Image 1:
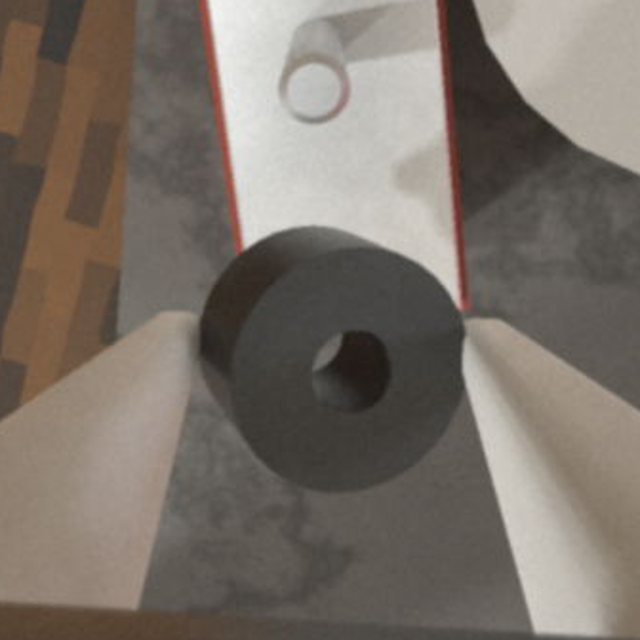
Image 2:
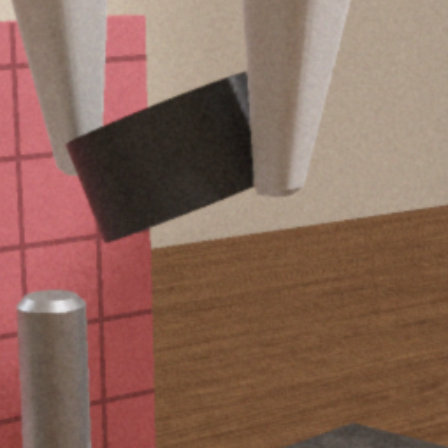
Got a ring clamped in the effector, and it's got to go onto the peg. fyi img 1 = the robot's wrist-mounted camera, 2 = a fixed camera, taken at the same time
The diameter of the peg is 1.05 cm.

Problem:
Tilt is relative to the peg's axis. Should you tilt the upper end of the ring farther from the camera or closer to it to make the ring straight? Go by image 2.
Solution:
closer
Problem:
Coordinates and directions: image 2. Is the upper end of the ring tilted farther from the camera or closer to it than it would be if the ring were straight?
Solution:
farther
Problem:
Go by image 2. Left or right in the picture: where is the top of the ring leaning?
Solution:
Left
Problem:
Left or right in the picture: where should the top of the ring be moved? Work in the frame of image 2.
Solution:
Right
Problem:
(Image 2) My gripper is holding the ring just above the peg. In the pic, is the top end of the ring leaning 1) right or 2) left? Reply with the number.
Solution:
2
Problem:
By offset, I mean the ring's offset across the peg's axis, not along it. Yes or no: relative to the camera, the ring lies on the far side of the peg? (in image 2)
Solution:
Yes
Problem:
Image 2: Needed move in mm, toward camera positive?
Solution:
25.7 mm
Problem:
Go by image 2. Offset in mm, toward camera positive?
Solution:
-25.7 mm
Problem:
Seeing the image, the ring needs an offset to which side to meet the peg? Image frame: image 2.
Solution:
The left
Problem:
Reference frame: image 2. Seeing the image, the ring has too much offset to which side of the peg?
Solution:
The right
